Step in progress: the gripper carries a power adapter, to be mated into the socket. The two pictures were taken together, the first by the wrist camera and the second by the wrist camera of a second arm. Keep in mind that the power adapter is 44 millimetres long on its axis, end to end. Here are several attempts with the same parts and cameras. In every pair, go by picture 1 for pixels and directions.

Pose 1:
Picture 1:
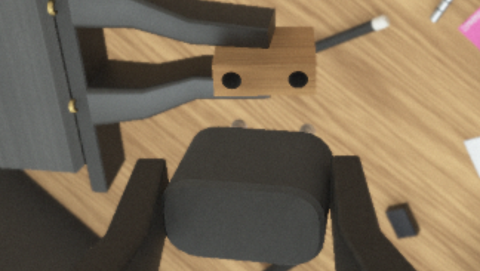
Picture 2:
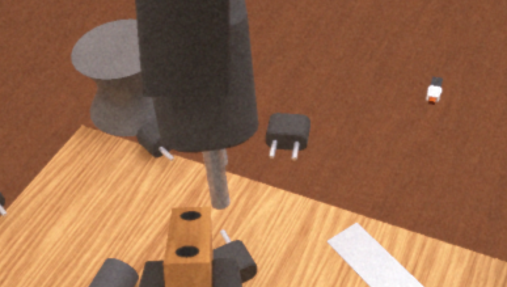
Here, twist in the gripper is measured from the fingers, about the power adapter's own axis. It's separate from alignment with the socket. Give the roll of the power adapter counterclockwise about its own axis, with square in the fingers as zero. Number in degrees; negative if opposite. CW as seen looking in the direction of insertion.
0

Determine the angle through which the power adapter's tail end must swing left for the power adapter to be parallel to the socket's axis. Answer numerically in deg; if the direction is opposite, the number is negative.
-9

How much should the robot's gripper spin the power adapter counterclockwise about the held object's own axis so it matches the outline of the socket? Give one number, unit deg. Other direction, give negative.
0

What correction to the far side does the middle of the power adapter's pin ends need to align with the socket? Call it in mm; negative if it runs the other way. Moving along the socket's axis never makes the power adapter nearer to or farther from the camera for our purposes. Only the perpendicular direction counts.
-8.1

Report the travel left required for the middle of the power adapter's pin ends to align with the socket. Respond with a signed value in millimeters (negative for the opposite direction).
+2.9
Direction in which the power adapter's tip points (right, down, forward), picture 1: [0.13, -0.42, 0.90]

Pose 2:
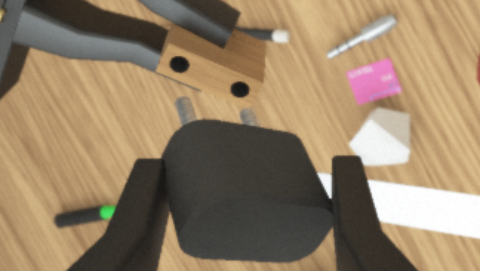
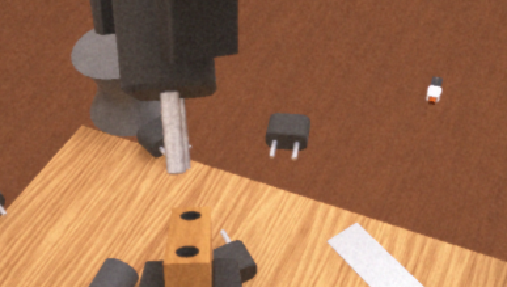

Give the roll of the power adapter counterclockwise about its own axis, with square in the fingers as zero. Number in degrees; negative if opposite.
-28

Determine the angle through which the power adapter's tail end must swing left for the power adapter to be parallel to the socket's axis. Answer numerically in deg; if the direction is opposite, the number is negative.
+19

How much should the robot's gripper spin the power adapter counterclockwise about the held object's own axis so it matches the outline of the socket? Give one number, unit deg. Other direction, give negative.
0

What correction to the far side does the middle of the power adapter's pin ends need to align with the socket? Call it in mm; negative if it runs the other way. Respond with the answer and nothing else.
+0.7

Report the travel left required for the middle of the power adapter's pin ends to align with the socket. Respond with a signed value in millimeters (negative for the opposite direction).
+2.9
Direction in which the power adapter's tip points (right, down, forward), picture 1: [-0.32, -0.60, 0.73]

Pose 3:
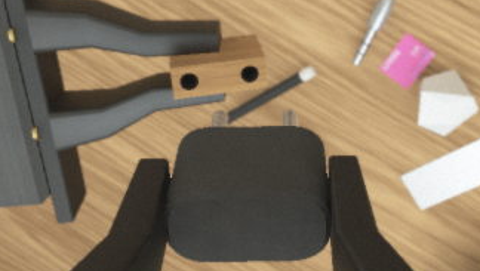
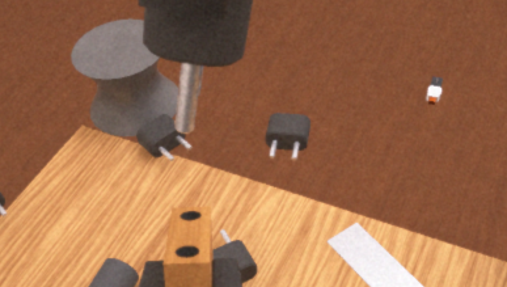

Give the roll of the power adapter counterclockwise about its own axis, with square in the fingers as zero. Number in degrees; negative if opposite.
0

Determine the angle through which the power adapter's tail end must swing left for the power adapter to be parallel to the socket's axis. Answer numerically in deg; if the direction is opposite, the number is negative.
-11

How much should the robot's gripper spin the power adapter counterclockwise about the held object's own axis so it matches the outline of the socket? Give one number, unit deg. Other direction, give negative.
+2

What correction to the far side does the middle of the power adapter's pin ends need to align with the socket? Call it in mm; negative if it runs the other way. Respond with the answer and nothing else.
-1.9

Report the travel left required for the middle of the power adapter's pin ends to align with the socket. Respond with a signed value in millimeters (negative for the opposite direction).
+7.4
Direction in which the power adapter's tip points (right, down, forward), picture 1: [-0.01, -0.53, 0.85]

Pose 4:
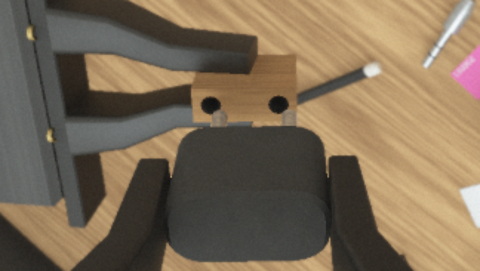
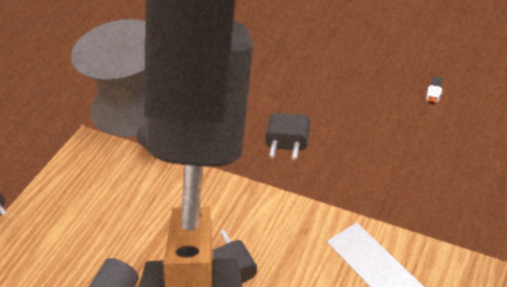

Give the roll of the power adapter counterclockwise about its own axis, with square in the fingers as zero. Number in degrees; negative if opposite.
0

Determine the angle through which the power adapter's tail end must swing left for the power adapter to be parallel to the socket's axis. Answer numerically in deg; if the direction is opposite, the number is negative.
+1

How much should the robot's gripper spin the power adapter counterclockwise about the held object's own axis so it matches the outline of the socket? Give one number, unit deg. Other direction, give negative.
0

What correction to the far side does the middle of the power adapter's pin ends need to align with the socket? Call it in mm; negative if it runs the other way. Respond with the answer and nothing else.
-0.3

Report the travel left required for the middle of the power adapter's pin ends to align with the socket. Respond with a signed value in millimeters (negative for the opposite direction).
+3.1
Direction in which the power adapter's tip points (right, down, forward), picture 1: [-0.01, -0.53, 0.85]

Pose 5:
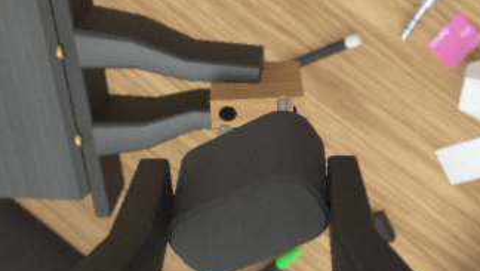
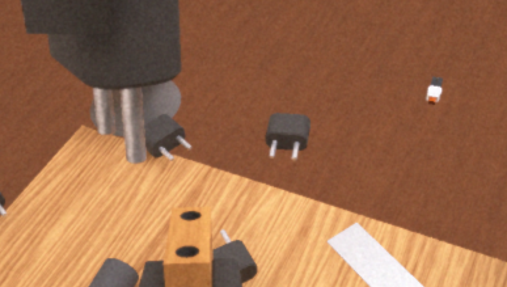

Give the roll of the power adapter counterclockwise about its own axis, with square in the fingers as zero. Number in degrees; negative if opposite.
+29

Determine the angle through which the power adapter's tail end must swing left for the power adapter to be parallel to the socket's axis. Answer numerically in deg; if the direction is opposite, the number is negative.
-3

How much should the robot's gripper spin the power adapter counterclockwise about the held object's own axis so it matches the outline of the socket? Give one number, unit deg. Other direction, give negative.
-29

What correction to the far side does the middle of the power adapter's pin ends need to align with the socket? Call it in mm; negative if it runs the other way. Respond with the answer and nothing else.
+14.3

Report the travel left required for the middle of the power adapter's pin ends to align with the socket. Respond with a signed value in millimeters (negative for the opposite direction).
-0.9
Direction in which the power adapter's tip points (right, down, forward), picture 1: [-0.01, -0.53, 0.85]
